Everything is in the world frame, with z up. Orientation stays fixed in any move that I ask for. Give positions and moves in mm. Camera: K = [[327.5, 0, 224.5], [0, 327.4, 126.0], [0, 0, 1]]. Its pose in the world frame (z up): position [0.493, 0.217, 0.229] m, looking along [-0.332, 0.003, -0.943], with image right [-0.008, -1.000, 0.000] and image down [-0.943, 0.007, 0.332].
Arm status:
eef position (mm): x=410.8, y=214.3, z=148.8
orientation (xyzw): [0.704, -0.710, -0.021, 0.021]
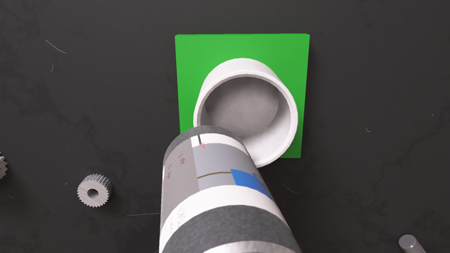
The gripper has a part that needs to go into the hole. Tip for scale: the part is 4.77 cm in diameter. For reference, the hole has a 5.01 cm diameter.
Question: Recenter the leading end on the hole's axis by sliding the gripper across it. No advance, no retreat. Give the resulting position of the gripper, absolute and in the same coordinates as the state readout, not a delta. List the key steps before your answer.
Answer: Now at x=410.8, y=214.3, z=148.8
Move by x=23.0, y=-22.1, z=0.0
x: 410.8 + 23.0 = 433.8
y: 214.3 - 22.1 = 192.2
z: 148.8 + 0.0 = 148.8
Answer: x=433.8, y=192.2, z=148.8
